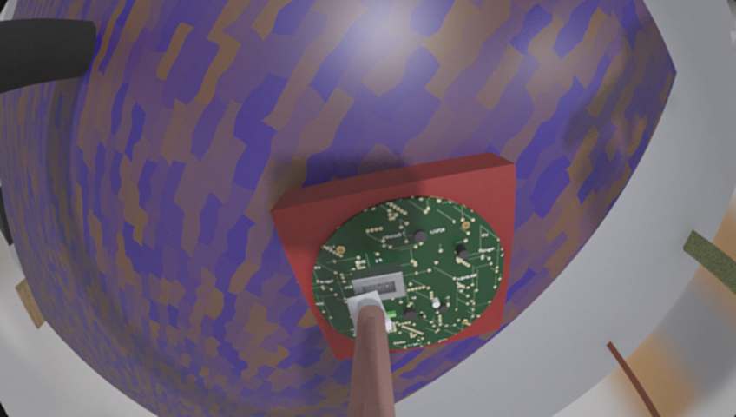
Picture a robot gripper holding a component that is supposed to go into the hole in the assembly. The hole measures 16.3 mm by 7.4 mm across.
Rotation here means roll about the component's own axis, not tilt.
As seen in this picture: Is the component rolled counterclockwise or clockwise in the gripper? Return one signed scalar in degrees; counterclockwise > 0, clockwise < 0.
8
